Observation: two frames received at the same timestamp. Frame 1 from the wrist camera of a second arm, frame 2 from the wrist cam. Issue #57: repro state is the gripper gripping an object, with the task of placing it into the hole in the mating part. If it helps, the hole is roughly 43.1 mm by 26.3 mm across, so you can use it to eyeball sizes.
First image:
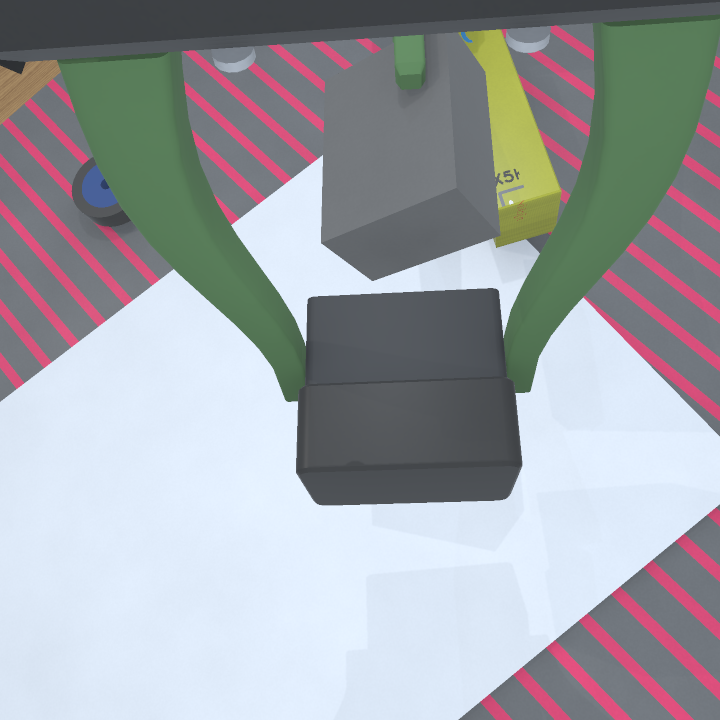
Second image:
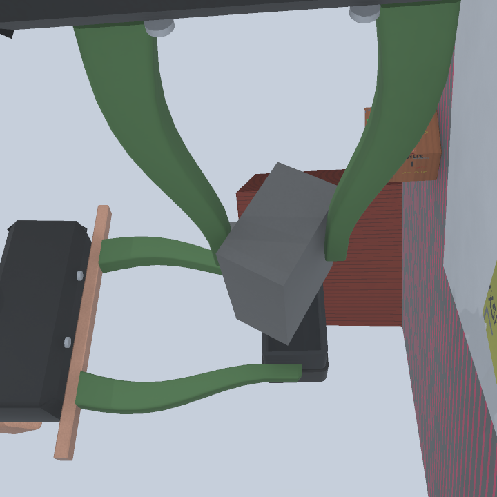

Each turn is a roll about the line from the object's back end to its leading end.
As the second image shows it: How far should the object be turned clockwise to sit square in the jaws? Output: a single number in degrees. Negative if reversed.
-30
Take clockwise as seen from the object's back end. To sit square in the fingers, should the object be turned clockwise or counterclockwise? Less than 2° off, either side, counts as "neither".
Counterclockwise
